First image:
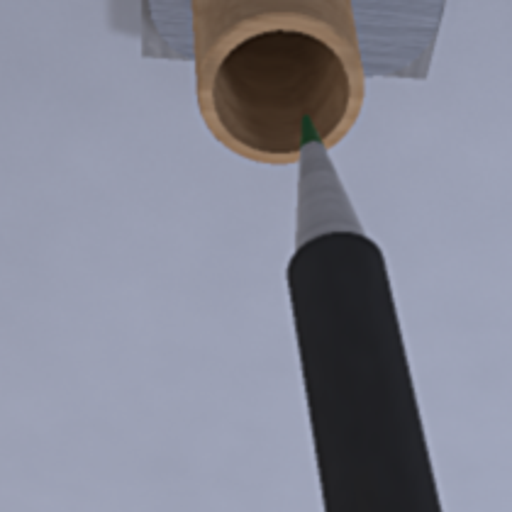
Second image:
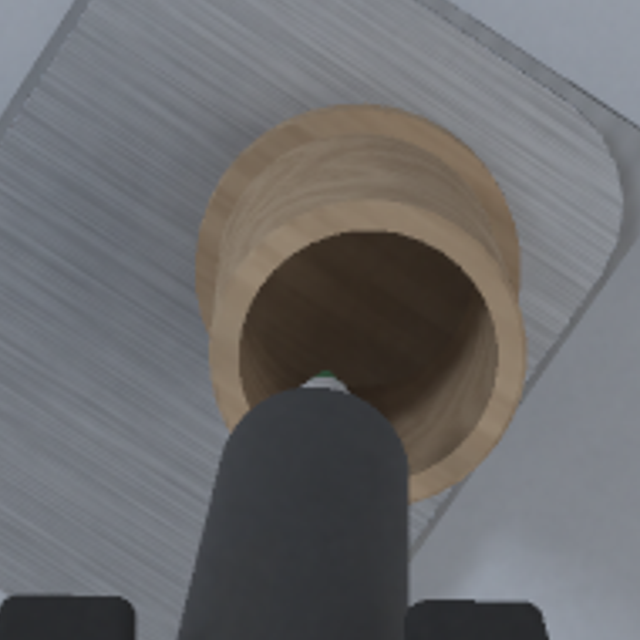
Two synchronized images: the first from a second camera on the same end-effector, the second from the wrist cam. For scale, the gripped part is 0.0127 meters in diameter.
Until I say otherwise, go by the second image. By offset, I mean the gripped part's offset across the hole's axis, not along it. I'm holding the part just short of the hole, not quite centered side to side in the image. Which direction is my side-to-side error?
Leftward.
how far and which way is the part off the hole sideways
3.3 mm left
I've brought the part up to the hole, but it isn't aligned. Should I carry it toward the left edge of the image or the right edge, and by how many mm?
The right edge, 3.3 mm
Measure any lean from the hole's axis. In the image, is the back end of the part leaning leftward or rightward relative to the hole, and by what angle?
Leftward, 2°
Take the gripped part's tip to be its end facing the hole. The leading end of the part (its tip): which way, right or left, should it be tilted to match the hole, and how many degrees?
Left, 2°
